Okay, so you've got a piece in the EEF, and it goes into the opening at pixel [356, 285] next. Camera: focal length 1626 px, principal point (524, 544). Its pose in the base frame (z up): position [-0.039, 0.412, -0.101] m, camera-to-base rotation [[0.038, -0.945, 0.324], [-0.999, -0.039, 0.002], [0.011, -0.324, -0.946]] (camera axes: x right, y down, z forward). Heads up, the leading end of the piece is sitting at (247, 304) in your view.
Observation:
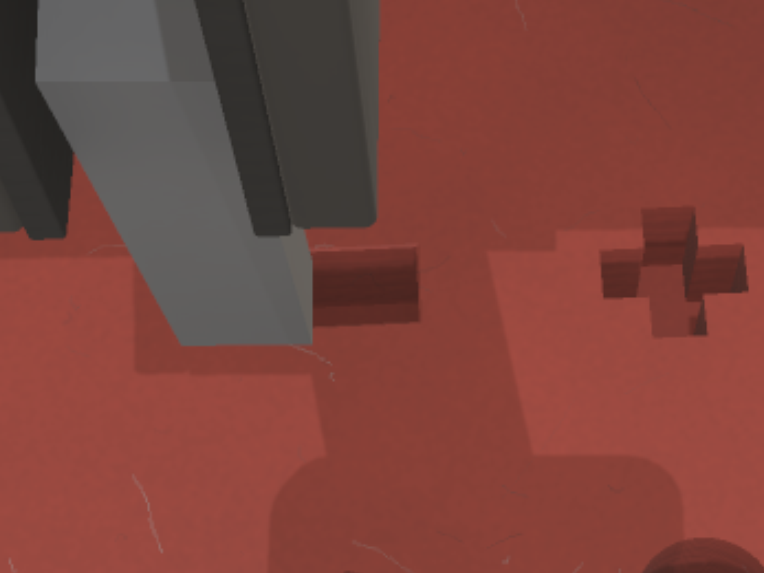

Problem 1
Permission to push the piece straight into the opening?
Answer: No. Tilt the piece's upper end 8° to the far side, pivoting on its tip. Shift the piece 8.1 mm right and 6.9 mm to the far side. Then push it straight in.

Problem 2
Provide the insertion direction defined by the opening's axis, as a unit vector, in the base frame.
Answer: [0.00, 0.00, -1.00]

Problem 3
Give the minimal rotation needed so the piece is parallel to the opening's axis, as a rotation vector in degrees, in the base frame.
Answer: [-2, 8, 0]

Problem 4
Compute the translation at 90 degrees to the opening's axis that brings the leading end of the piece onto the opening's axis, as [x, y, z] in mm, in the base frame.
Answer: [9.0, -5.7, 0.0]

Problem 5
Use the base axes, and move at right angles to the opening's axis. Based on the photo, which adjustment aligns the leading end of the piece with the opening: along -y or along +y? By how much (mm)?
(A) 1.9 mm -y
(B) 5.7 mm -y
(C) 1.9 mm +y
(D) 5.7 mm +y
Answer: B
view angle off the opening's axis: 28°
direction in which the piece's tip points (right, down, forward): [-0.04, 0.19, 0.98]

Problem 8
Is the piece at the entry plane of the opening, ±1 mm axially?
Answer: no
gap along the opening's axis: 13.8 mm
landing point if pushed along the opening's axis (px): (274, 387)
